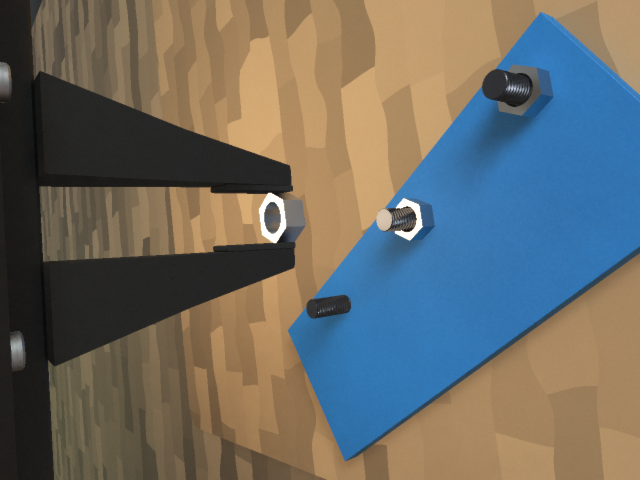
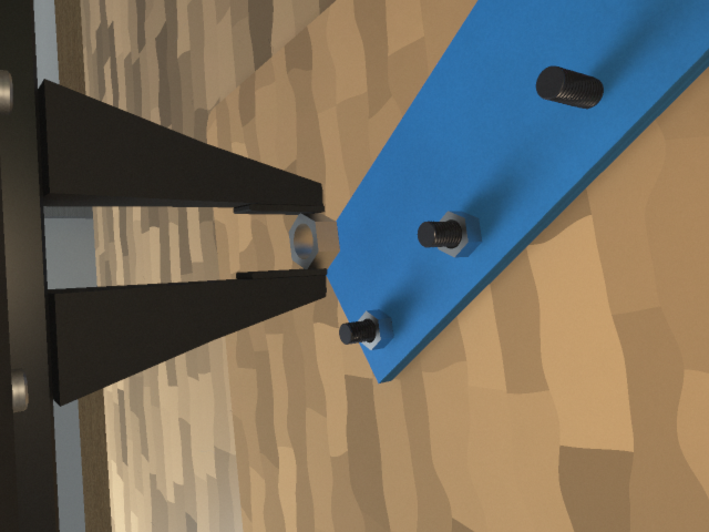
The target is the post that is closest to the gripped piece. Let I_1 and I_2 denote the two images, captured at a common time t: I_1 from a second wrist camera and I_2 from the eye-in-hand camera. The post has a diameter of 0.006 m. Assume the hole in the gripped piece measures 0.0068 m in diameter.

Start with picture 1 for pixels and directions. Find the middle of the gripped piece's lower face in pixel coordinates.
[292, 217]
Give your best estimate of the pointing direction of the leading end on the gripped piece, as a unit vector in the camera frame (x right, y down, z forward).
[0.79, -0.04, 0.61]
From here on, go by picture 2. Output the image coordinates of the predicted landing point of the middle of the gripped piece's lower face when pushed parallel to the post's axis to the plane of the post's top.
[426, 239]
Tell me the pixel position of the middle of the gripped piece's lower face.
[325, 240]
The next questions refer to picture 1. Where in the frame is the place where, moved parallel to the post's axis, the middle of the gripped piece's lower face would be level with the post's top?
[383, 215]
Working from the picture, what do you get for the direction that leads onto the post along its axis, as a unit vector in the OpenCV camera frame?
[0.79, -0.04, 0.61]
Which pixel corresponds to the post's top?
[383, 219]
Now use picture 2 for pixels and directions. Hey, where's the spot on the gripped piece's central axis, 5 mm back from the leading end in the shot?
[303, 241]
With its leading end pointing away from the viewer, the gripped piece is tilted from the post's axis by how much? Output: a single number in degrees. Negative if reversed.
0
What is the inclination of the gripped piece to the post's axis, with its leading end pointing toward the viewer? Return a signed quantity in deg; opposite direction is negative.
0
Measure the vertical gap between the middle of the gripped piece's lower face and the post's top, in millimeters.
27.4 mm
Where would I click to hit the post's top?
[425, 234]
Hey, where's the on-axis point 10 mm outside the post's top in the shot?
[392, 234]
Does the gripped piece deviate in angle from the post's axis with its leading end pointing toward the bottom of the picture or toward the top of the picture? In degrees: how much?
0°
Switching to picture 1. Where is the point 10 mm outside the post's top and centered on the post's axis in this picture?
[353, 220]
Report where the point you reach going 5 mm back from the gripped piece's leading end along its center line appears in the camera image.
[272, 217]
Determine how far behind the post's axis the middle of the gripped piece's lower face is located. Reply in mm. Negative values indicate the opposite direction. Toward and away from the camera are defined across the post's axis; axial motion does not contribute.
0.2
